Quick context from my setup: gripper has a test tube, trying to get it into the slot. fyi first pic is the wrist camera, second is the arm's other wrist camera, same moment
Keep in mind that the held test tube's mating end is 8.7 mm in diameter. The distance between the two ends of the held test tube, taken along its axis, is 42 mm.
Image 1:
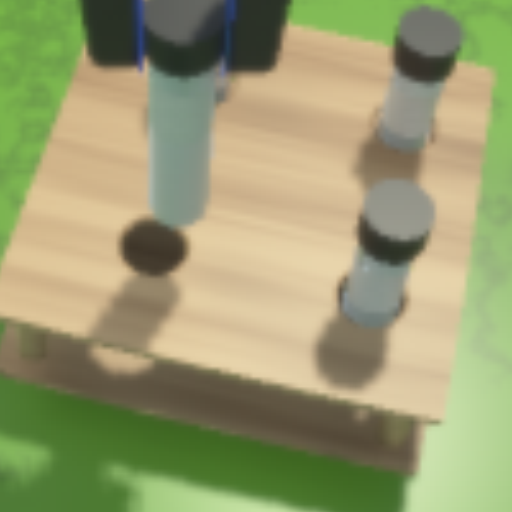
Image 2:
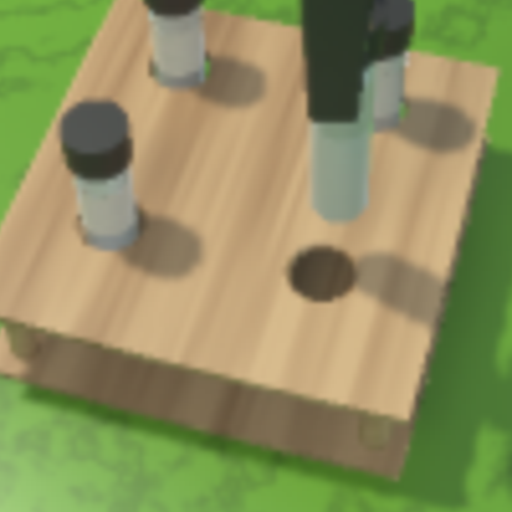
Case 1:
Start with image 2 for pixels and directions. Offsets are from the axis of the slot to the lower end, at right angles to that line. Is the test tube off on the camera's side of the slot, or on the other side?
the other side
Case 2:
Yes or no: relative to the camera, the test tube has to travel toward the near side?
Yes
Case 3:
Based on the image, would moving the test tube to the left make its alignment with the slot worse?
No
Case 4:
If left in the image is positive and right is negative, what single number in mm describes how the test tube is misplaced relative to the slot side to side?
-2.0 mm
